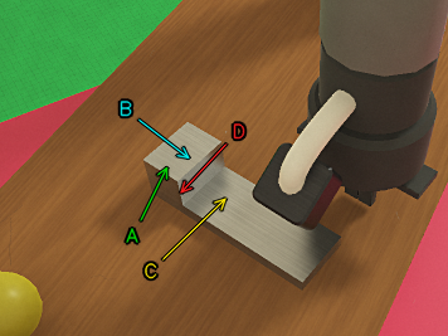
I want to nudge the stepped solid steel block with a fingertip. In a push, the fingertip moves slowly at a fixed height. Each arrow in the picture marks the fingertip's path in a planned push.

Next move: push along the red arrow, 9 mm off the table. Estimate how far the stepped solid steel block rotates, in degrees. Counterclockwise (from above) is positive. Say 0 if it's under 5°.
25
